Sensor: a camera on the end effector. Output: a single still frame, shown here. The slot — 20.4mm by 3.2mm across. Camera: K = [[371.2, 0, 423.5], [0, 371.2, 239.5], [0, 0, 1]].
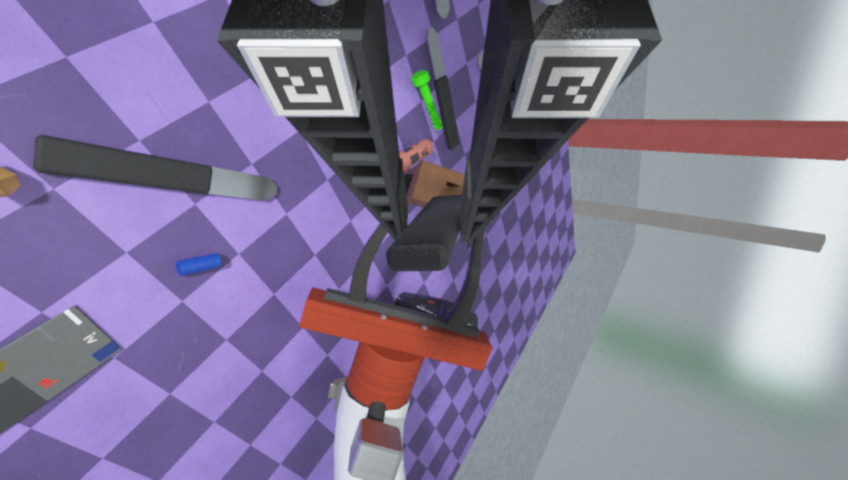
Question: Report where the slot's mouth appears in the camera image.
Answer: (460, 188)
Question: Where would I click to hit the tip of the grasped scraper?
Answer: (459, 186)
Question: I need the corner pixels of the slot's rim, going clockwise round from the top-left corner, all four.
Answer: (447, 181), (475, 190), (474, 195), (445, 185)
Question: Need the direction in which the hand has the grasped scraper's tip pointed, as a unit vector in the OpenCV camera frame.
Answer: [0.19, -0.30, 0.93]
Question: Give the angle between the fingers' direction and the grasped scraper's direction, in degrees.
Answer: 43
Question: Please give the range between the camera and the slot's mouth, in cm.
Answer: 25.0 cm
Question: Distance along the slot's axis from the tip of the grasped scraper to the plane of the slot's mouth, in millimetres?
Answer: 3 mm
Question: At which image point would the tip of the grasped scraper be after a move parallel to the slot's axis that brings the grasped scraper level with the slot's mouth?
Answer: (458, 187)
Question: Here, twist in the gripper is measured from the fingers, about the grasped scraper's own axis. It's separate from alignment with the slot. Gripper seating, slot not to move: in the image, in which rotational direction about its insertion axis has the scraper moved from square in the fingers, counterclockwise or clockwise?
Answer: Counterclockwise
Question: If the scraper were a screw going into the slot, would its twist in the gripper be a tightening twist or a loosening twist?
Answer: It would be a loosening twist of 6 degrees.
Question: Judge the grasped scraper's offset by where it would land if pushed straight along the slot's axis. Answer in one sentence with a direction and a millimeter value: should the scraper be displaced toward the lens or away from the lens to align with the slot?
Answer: It should be displaced 2 mm away from the lens.
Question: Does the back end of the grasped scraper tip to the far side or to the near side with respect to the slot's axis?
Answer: Near side
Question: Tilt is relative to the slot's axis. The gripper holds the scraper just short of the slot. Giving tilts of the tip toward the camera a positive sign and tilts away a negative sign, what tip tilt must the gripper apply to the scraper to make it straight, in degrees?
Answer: +23°
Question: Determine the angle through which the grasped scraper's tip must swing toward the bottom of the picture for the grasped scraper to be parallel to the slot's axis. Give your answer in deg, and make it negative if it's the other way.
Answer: 8
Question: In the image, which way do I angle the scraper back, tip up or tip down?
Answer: Tip down
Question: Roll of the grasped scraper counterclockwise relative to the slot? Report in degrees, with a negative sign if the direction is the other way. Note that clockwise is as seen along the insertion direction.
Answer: 23
